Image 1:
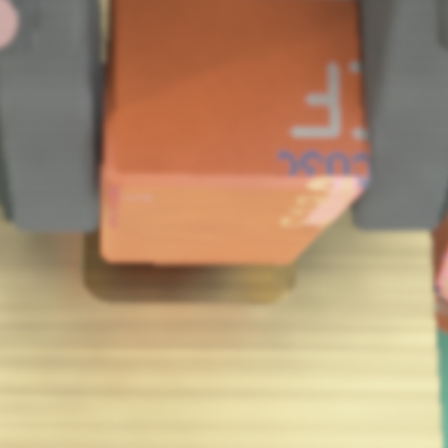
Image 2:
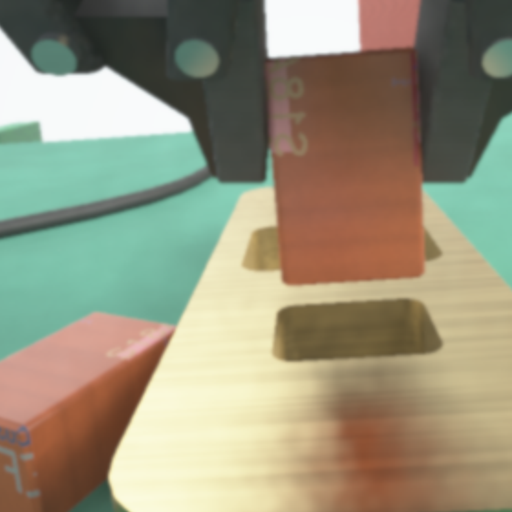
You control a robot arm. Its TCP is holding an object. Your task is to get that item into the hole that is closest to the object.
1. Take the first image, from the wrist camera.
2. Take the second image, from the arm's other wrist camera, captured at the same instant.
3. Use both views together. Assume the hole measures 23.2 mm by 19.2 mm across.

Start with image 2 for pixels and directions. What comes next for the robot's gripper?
It's lined up and straight, so push it straight in.
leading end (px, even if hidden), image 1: (197, 189)
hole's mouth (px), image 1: (189, 215)
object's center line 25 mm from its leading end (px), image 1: (230, 105)
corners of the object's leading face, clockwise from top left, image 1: (109, 121), (283, 125), (287, 258), (108, 256)
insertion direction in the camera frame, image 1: [-0.06, 0.21, 0.97]
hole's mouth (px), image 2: (353, 326)
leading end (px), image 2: (350, 265)
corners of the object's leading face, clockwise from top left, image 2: (289, 254), (404, 246), (420, 277), (286, 286)
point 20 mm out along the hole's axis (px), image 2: (346, 193)
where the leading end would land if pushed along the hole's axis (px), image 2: (353, 327)
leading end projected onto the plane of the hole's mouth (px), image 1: (189, 211)
